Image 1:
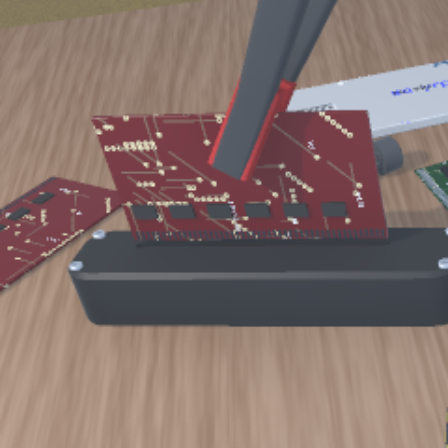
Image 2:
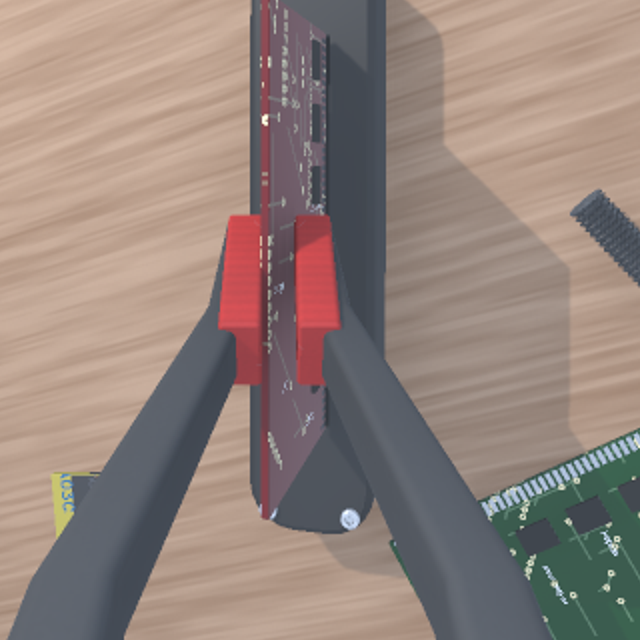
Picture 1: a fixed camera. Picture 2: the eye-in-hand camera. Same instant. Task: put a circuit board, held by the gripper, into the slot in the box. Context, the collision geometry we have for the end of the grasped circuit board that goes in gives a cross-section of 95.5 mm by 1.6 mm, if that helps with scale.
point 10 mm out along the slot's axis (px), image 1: (256, 221)
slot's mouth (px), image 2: (324, 231)
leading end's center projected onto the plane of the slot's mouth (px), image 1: (261, 244)
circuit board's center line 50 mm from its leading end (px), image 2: (264, 257)
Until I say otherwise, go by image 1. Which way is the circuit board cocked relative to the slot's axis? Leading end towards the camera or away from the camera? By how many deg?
away, 0.3 degrees
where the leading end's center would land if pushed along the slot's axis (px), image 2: (324, 231)
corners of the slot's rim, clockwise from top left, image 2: (320, 42), (329, 42), (328, 419), (319, 418)
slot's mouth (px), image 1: (262, 244)
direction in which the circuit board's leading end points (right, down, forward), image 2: [0.26, -0.01, 0.97]
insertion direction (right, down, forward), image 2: [0.25, -0.01, 0.97]
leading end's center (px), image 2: (322, 232)
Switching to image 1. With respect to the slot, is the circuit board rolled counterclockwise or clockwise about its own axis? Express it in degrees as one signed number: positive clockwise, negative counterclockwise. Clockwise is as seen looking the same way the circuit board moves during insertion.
0.0
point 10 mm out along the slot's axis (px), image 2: (316, 235)
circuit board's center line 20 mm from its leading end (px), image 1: (247, 191)
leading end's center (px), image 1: (260, 238)
